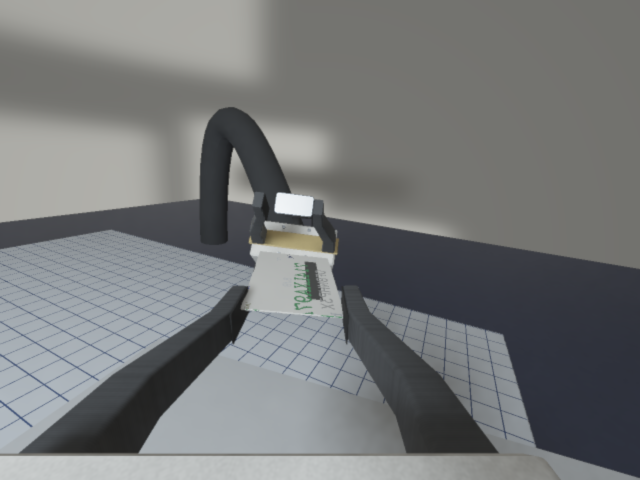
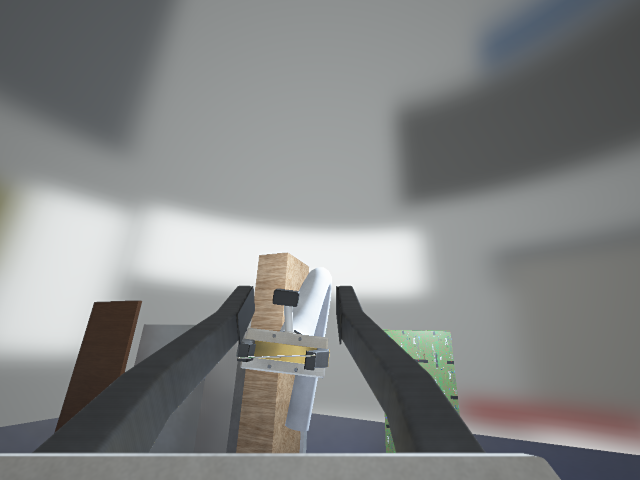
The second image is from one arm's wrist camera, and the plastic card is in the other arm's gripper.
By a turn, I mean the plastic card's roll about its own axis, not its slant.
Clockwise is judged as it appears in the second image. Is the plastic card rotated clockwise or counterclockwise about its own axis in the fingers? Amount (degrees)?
Counterclockwise, 8.4°
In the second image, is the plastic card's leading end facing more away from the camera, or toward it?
Toward
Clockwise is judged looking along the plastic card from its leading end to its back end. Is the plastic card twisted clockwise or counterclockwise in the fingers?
Counterclockwise
